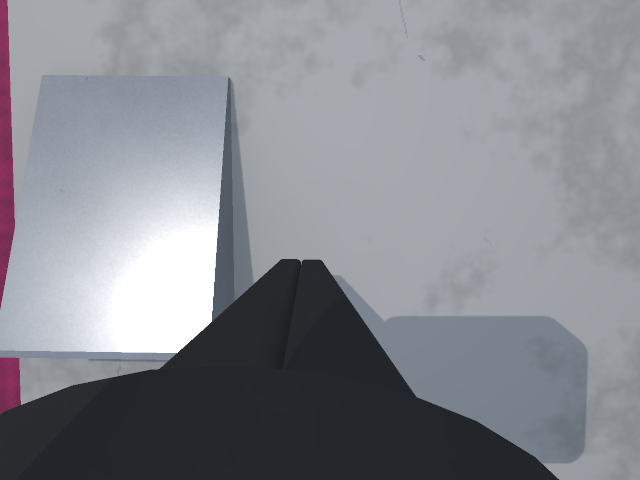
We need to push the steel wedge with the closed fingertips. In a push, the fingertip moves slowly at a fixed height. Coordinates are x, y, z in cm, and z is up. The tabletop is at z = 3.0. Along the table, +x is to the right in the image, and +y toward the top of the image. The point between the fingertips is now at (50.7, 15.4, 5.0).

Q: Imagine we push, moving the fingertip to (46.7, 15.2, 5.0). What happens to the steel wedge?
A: It slides, and turns clockwise by about 15° (seen from above).

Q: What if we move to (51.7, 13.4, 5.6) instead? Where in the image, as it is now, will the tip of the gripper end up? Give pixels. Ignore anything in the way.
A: (335, 342)
